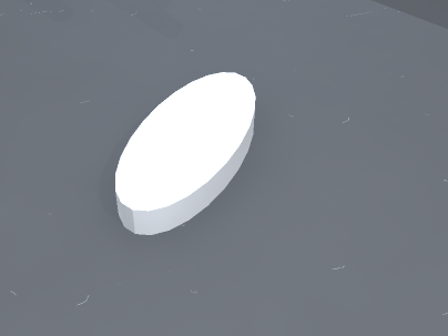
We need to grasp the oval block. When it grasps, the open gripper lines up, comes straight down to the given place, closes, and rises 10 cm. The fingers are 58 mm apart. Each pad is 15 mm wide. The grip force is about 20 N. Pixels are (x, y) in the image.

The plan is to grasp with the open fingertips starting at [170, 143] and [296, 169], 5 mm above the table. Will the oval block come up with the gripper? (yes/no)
no
